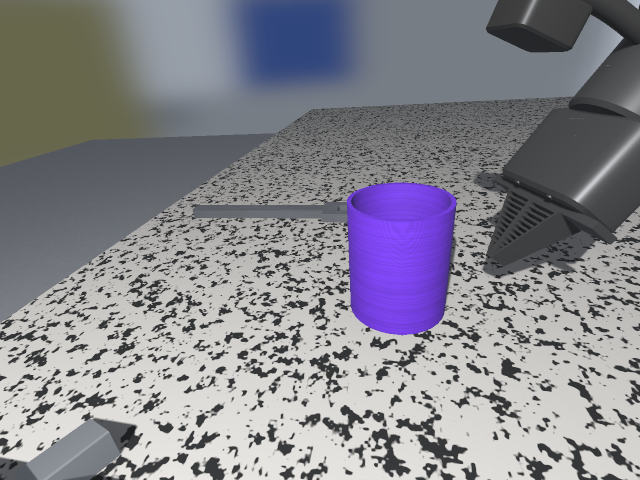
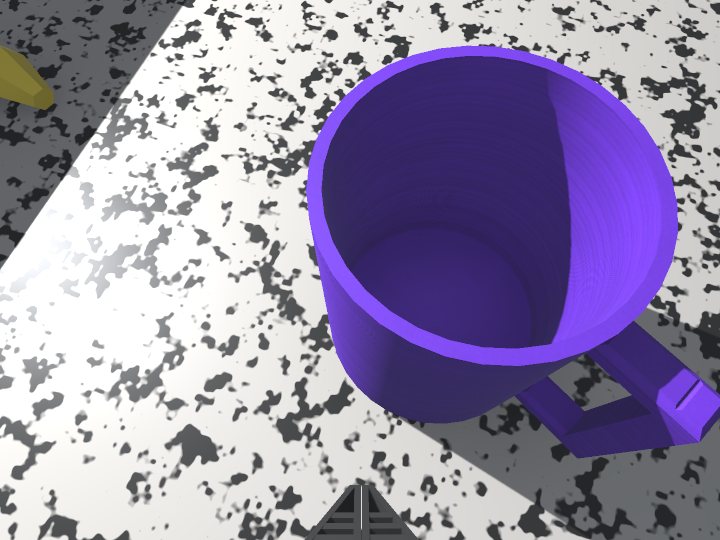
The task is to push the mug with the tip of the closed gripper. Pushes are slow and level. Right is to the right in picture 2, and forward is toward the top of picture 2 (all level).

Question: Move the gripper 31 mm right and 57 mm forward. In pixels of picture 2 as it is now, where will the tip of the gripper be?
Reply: (461, 309)

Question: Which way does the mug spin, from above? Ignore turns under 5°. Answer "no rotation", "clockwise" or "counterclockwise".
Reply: no rotation

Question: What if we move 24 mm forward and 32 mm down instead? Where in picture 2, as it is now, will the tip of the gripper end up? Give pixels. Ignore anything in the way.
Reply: (361, 430)

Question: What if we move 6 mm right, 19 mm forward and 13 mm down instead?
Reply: (380, 440)

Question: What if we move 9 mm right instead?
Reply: (394, 511)
